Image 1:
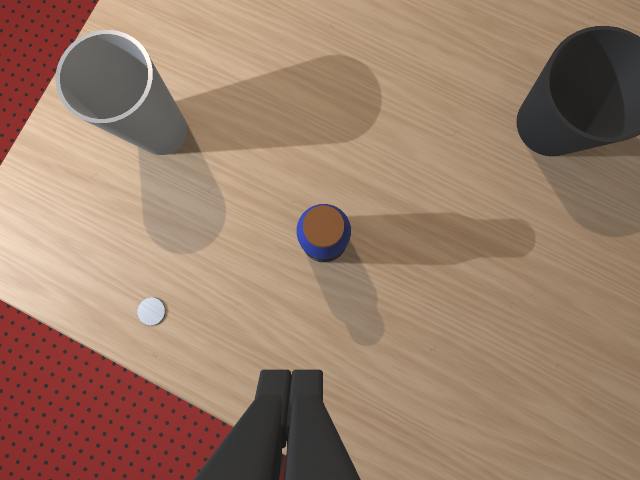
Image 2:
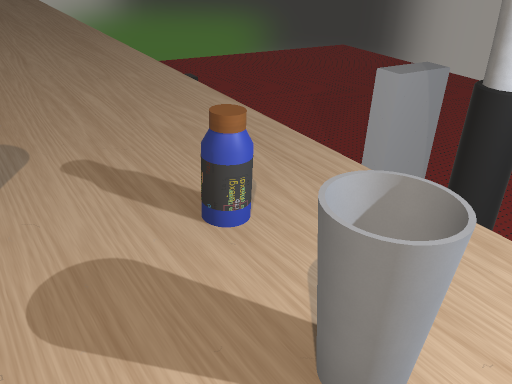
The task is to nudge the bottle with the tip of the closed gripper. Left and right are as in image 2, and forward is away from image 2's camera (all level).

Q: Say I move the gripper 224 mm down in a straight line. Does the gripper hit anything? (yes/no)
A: no
